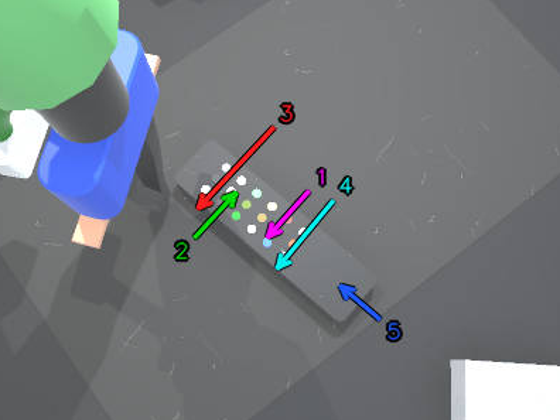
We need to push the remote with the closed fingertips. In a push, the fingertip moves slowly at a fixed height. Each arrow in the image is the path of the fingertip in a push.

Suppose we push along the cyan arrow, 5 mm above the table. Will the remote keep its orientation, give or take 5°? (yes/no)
no
